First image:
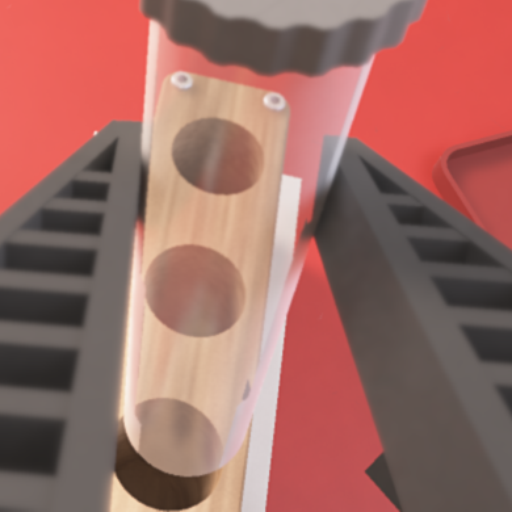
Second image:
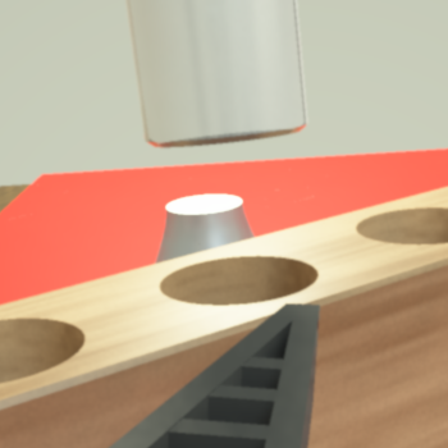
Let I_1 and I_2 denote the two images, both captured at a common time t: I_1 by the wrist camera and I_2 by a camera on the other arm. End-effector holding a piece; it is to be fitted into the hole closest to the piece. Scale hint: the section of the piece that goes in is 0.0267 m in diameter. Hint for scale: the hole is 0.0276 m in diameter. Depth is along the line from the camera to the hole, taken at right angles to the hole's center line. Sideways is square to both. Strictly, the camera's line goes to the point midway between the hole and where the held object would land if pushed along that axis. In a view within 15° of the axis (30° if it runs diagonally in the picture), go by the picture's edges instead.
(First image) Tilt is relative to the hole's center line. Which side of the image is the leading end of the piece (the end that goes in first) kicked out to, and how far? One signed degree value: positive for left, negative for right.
-6°
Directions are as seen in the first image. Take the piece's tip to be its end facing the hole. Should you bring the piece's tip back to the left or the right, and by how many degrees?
The left, 6°
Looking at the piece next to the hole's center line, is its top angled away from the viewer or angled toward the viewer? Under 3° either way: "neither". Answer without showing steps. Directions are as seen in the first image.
neither
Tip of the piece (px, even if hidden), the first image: [184, 417]
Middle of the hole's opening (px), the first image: [167, 452]
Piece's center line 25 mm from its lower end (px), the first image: [195, 367]
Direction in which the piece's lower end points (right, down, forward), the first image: [0.00, 0.59, 0.81]
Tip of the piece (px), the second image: [227, 138]
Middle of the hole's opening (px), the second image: [239, 278]
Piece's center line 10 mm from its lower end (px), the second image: [219, 74]
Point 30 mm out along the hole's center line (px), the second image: [223, 100]
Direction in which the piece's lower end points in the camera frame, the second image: [0.10, 0.95, 0.30]
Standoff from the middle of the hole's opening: 24.0 mm
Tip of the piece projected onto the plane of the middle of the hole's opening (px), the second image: [239, 278]
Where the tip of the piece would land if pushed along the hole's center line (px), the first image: [167, 452]
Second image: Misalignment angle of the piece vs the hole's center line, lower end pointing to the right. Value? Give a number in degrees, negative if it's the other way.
2
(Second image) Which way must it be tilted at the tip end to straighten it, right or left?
left
